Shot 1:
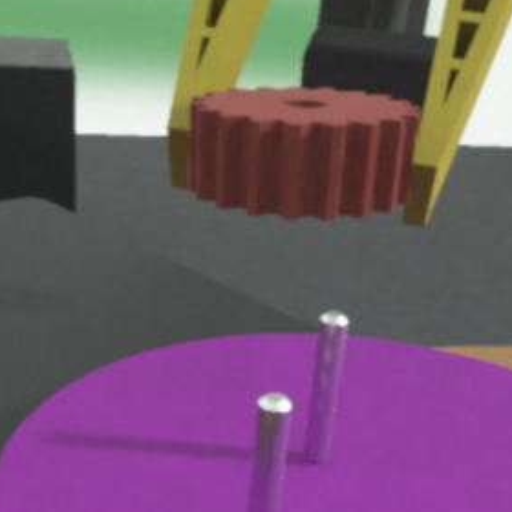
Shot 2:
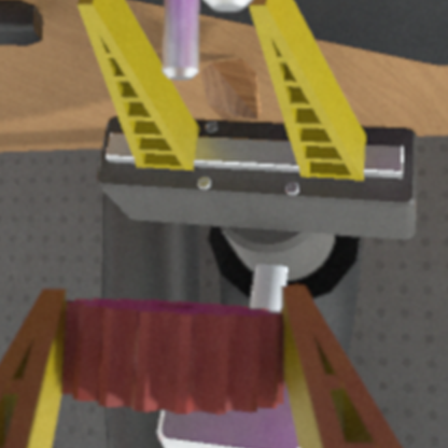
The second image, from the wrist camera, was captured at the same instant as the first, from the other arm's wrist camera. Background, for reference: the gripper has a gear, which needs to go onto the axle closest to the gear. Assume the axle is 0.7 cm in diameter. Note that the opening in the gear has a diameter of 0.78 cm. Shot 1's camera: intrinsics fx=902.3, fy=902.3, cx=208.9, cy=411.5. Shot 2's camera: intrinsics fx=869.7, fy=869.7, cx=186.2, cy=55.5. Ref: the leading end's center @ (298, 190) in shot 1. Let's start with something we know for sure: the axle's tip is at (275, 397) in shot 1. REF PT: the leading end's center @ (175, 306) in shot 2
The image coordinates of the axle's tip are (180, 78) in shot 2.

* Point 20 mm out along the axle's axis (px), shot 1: (286, 306)
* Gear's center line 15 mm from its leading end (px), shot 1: (304, 104)
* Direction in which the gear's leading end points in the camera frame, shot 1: [-0.02, 0.88, 0.47]
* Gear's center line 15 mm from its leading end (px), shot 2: (171, 392)
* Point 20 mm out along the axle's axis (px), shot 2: (178, 181)
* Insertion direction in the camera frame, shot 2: [0.01, -0.97, 0.22]
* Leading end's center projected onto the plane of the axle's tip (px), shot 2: (179, 78)
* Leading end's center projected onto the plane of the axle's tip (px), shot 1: (275, 397)
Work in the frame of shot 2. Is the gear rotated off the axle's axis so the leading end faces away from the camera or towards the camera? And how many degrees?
0 degrees
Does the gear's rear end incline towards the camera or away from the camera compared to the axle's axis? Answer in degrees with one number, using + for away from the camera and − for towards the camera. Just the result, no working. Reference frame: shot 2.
0
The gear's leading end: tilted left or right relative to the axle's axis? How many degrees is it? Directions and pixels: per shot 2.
Right, 2 degrees
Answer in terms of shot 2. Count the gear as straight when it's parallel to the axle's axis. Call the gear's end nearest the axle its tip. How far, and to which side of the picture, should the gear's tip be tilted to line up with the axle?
2° to the left
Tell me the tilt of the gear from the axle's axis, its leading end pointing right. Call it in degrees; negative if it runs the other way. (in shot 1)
2
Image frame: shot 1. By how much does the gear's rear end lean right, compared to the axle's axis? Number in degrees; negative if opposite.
-2
